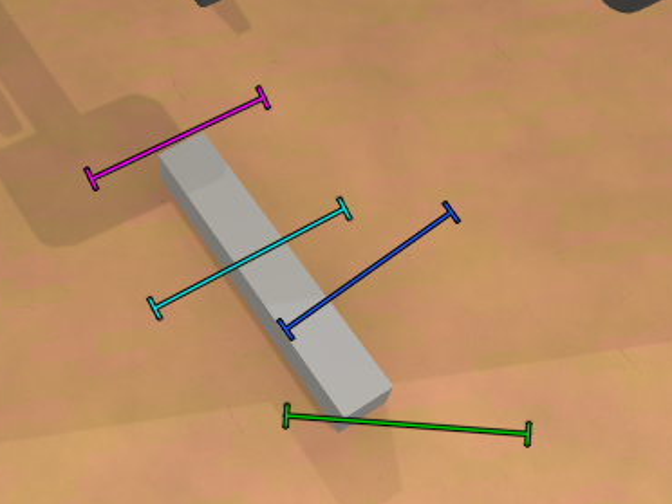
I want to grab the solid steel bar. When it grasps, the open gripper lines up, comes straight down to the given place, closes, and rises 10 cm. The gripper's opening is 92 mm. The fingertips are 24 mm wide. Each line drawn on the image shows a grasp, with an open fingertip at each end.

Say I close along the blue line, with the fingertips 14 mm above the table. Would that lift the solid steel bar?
No
